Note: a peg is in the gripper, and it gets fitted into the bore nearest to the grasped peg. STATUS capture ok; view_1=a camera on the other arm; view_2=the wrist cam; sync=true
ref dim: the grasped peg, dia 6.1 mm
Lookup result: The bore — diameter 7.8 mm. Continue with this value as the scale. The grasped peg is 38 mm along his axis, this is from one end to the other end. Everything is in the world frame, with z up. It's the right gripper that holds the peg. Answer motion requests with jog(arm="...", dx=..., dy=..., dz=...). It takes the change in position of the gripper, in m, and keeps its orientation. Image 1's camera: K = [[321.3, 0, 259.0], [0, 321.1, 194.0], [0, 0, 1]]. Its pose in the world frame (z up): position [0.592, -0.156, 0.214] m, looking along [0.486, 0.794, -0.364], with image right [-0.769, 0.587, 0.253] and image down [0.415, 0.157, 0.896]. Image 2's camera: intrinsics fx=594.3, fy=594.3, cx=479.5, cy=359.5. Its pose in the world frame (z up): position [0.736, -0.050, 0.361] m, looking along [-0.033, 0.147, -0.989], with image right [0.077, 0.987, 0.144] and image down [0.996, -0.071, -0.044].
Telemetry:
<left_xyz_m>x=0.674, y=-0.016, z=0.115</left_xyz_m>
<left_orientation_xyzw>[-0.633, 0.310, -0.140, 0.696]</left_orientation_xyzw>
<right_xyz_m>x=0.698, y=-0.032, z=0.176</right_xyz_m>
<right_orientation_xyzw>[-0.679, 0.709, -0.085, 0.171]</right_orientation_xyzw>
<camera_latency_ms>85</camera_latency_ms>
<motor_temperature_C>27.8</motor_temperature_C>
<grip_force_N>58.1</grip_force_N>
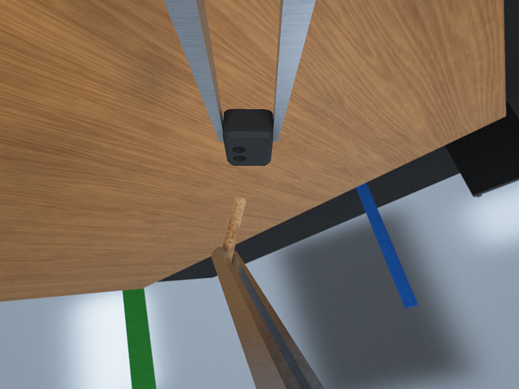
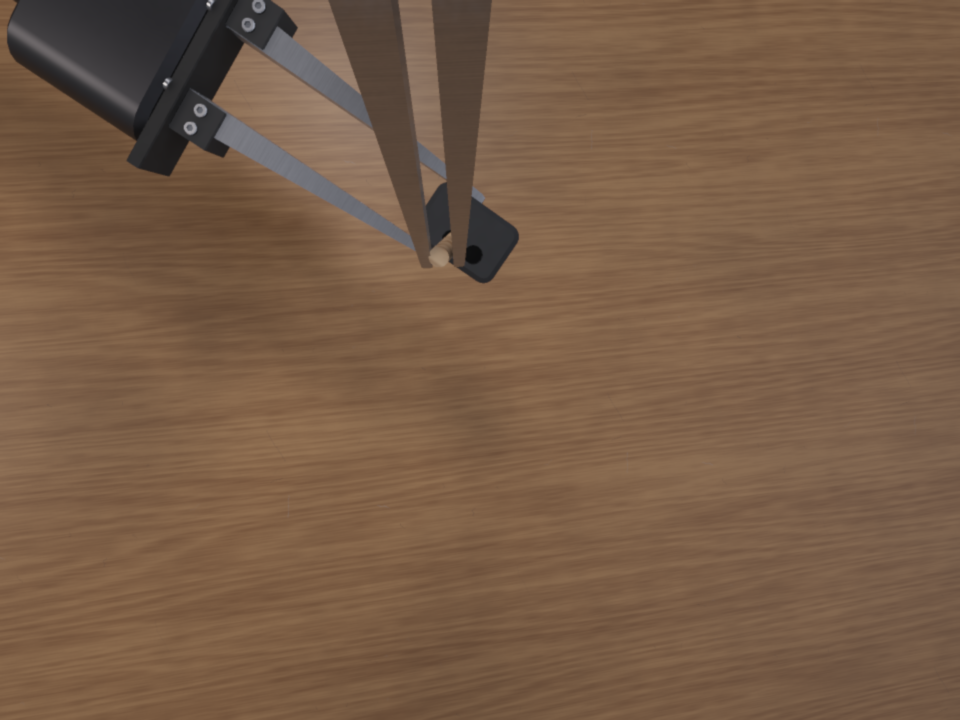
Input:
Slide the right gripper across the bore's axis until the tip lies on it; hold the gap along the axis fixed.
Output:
jog(arm="right", dx=0.000, dy=-0.002, dz=0.000)
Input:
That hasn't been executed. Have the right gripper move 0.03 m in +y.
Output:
jog(arm="right", dx=0.000, dy=0.030, dz=0.000)
